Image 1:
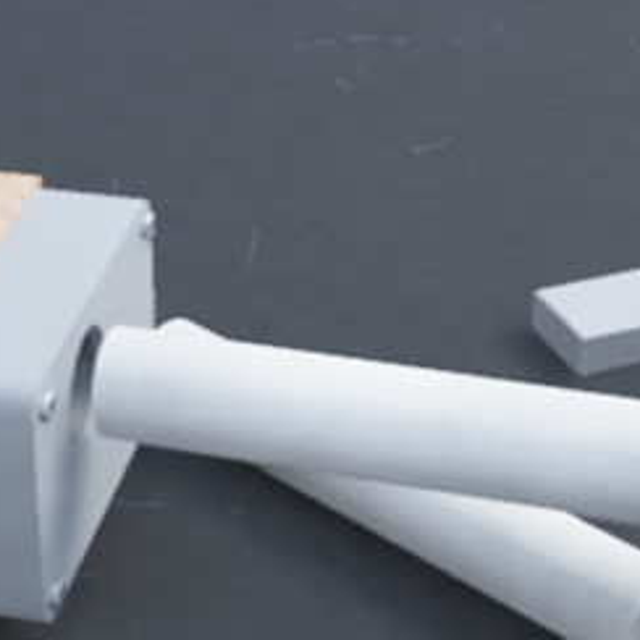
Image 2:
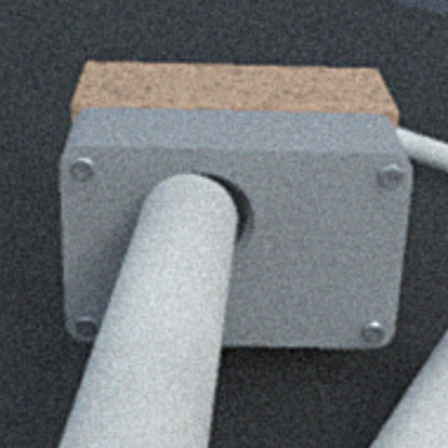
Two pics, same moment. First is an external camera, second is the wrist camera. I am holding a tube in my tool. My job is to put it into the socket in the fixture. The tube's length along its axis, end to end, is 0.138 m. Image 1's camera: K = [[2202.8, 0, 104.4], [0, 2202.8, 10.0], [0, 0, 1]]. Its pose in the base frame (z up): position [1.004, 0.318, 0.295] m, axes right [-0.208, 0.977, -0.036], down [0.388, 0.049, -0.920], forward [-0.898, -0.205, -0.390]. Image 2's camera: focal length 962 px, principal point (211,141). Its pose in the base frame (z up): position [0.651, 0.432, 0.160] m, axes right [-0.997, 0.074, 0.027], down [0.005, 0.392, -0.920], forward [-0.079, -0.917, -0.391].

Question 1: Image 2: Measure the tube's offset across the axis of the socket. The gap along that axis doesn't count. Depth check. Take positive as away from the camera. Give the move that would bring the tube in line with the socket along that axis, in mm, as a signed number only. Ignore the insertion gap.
+4.1
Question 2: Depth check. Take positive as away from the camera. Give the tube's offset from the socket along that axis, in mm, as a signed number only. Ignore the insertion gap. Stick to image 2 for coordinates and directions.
-4.1
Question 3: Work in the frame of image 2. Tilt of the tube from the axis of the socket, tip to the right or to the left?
right
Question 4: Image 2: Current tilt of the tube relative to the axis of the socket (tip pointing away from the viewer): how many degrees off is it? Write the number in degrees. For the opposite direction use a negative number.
2
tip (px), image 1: (112,381)
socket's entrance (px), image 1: (87,388)
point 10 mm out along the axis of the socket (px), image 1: (135,394)
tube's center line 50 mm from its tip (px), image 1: (356,419)
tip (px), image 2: (189,218)
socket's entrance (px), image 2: (201,221)
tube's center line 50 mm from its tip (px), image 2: (161,336)
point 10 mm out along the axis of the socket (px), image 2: (200,242)
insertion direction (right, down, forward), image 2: [0.00, -0.39, 0.92]
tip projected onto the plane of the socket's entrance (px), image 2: (190,206)
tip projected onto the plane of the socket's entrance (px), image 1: (83,377)
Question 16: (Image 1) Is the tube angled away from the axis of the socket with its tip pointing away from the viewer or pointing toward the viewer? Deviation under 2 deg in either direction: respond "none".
away
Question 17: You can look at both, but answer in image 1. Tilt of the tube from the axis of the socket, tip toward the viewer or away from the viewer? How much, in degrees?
away, 5 deg
